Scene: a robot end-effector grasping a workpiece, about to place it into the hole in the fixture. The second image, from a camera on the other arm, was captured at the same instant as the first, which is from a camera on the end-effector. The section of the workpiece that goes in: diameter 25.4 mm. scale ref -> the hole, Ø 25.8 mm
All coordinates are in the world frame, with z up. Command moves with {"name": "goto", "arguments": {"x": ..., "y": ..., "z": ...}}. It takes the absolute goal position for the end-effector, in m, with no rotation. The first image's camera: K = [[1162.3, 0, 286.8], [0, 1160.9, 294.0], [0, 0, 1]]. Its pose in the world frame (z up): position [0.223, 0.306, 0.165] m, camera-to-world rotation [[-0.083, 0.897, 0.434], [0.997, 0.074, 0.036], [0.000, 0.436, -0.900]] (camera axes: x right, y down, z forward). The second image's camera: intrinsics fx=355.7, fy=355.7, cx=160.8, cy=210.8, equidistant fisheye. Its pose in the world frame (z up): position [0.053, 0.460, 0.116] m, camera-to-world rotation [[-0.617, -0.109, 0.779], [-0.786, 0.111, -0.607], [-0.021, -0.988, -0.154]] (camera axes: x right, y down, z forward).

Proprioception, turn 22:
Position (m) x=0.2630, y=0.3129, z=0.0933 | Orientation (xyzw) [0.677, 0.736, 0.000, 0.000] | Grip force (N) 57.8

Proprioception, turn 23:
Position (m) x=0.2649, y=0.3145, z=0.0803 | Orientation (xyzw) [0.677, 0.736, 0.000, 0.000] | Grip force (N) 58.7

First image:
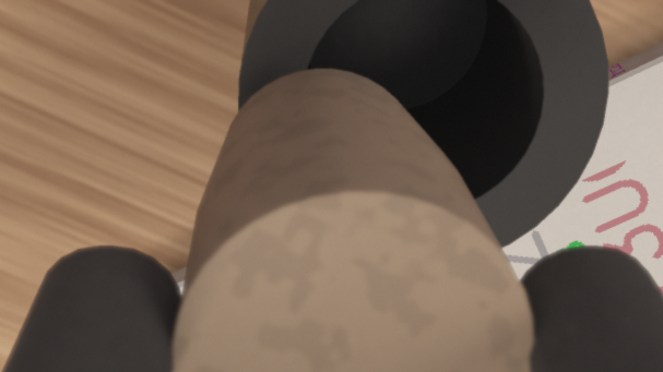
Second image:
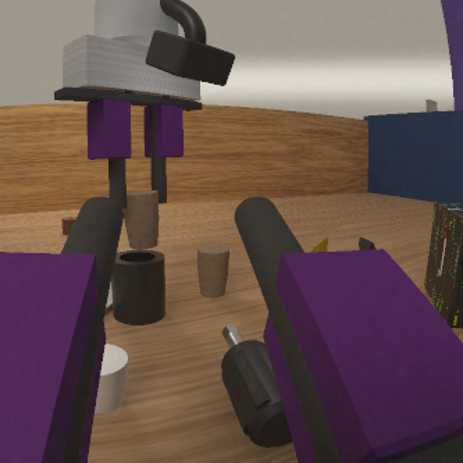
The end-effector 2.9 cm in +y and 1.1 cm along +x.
{"name": "goto", "arguments": {"x": 0.2759, "y": 0.3435, "z": 0.0803}}
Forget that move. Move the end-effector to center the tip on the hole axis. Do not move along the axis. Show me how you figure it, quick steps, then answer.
Now at x=0.2649, y=0.3145, z=0.0803
Move by x=-0.0062, y=0.0105, z=0.0000
x: 0.2649 - 0.0062 = 0.2587
y: 0.3145 + 0.0105 = 0.3250
z: 0.0803 + 0.0000 = 0.0803
Final answer: {"name": "goto", "arguments": {"x": 0.2587, "y": 0.3250, "z": 0.0803}}
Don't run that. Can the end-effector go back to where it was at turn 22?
{"name": "goto", "arguments": {"x": 0.2630, "y": 0.3129, "z": 0.0933}}
